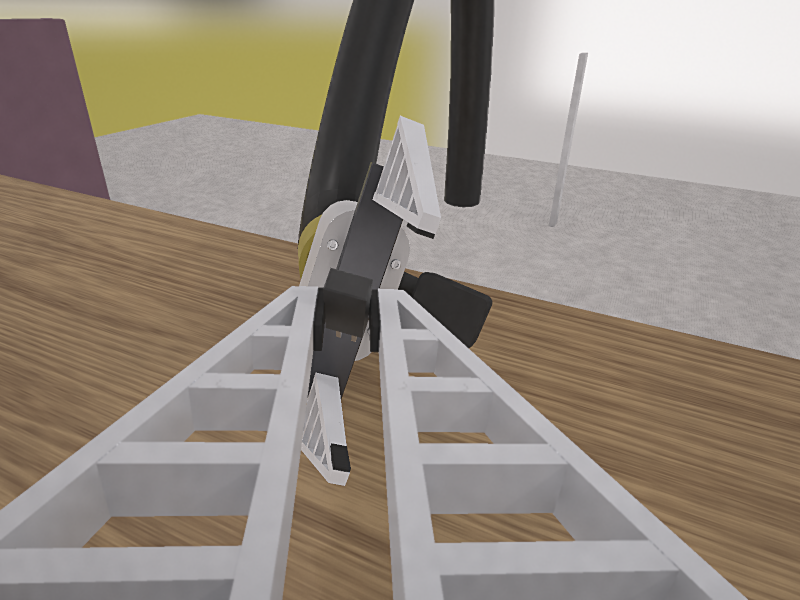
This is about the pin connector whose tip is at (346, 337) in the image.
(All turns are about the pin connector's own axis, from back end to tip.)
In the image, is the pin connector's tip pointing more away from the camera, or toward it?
away
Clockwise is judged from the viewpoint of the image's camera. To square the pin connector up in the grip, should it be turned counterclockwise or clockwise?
counterclockwise
